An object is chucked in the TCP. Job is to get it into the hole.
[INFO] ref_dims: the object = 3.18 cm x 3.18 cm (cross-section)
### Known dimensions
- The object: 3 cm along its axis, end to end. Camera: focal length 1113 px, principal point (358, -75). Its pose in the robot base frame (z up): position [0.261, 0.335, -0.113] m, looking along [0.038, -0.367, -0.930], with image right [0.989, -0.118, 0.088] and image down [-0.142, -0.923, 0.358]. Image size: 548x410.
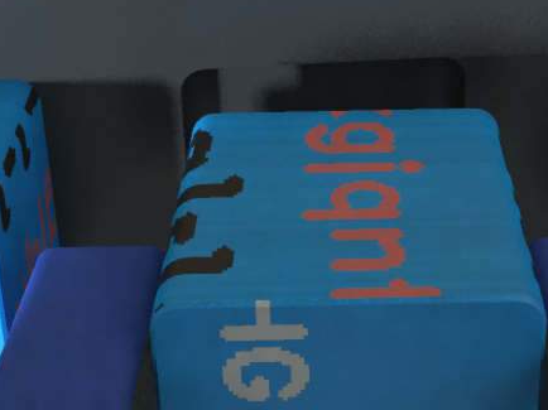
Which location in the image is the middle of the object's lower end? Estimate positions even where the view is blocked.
(347, 236)

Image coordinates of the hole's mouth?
(327, 185)

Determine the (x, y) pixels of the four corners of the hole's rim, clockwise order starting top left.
(178, 70), (466, 55), (459, 287), (197, 305)

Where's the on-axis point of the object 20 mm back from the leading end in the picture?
(349, 370)

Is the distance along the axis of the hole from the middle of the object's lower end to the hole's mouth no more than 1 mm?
No

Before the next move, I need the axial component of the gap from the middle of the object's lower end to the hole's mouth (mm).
11 mm

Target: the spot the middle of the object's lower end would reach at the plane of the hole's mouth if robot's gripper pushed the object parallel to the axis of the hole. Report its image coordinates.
(339, 178)

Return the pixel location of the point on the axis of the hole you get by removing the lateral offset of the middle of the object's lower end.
(333, 243)

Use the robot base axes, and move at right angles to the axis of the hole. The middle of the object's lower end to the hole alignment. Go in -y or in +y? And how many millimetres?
-y, 1 mm

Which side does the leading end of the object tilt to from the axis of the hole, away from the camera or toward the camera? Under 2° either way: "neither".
neither

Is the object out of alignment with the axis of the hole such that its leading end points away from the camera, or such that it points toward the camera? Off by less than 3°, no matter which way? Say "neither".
neither

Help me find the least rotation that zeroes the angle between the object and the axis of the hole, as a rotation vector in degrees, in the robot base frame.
[1, 4, 0]

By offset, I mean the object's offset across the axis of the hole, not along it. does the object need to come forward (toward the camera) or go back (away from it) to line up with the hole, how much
back, 1 mm

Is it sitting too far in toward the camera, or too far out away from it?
Too far in toward the camera

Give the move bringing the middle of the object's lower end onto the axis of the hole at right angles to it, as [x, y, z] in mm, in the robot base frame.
[-1.6, -0.7, 0.0]

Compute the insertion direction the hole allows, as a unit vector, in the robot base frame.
[0.00, 0.00, -1.00]

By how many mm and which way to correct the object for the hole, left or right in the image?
2 mm left

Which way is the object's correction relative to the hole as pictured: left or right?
Left

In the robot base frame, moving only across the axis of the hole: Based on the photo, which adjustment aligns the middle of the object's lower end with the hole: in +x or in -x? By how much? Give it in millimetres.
-x, 2 mm

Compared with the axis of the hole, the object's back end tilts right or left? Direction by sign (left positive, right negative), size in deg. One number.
4

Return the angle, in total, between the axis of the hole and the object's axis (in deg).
4°
